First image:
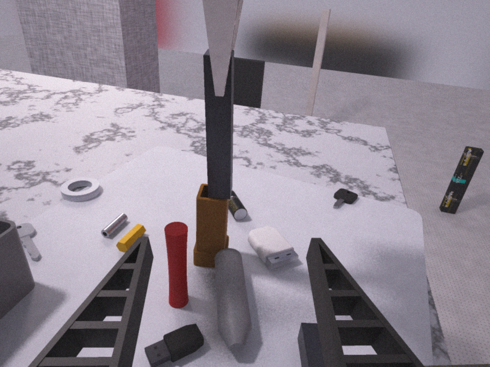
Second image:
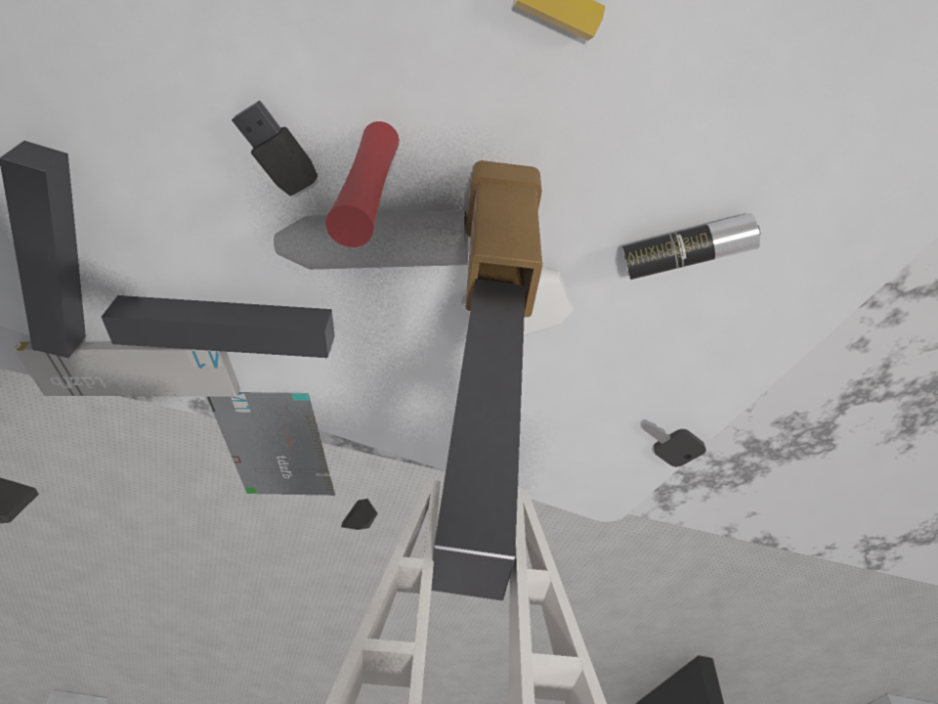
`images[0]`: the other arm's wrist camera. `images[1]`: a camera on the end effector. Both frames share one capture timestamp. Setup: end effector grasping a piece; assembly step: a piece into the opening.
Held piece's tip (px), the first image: (220, 192)
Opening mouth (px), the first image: (213, 191)
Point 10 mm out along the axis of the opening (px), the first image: (213, 180)
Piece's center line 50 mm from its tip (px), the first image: (219, 129)
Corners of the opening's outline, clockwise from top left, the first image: (203, 185), (226, 187), (223, 199), (200, 197)
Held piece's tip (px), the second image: (497, 302)
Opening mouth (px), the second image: (502, 287)
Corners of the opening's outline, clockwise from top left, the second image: (479, 262), (534, 268), (524, 311), (473, 305)
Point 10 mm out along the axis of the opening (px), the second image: (502, 306)
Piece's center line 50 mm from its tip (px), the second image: (486, 409)
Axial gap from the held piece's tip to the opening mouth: 1 mm
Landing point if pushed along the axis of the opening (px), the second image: (497, 300)
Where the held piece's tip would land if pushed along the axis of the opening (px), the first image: (220, 193)

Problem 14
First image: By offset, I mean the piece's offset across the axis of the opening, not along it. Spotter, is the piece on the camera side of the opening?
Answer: Yes

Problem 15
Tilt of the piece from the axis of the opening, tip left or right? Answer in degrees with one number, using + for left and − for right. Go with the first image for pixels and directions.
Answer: -3

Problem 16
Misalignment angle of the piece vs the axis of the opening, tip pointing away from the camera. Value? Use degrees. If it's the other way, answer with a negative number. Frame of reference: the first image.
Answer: +3

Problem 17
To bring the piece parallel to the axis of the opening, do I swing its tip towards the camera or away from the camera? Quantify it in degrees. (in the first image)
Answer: Towards, 3 degrees

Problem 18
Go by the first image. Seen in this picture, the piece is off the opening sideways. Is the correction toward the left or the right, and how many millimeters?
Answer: Toward the left, 5 mm

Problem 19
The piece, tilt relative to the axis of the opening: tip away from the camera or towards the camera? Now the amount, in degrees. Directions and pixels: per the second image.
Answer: Away, 3 degrees

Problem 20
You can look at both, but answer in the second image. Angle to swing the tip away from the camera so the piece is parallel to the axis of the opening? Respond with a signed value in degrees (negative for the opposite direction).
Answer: -3
